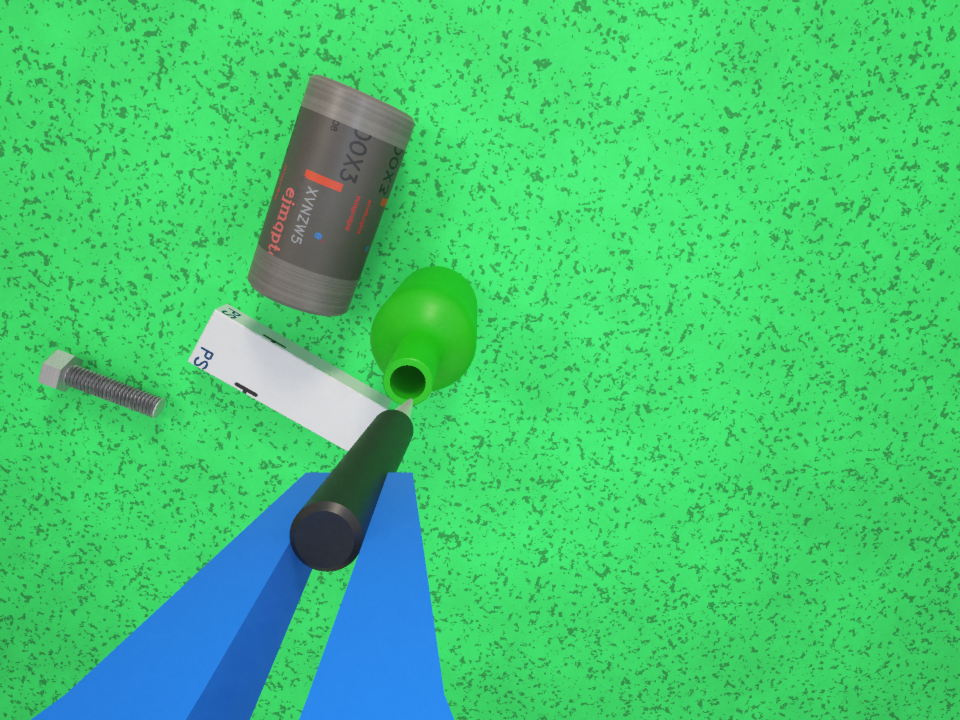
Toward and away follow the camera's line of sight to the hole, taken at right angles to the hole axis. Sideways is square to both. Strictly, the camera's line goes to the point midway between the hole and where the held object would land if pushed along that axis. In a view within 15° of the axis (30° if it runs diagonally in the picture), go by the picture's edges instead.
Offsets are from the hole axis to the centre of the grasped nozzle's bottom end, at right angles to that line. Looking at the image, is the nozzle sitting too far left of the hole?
No

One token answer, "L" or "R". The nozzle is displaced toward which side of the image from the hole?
R

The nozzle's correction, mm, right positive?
-2.8 mm

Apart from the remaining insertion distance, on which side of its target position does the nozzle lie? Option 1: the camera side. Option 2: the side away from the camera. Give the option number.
2

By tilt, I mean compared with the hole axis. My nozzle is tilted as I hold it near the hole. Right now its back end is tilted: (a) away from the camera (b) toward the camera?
b

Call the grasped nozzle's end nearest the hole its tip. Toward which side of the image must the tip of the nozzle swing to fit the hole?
Left

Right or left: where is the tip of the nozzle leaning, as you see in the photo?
right

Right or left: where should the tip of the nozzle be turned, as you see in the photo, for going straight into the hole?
left
